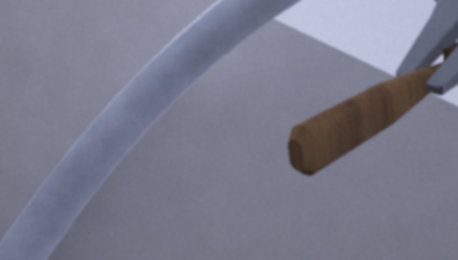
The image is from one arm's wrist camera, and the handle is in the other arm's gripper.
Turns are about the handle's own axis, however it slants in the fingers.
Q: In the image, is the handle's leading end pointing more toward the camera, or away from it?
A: Toward
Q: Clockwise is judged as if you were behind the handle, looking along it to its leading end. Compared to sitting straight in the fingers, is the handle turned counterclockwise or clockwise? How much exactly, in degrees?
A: 13 degrees clockwise
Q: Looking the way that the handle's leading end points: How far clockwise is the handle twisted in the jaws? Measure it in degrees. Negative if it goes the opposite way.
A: 13
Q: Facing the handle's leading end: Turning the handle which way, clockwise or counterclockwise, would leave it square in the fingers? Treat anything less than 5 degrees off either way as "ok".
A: Clockwise
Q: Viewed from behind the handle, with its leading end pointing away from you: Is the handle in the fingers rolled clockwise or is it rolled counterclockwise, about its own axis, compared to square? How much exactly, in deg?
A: 13 degrees clockwise
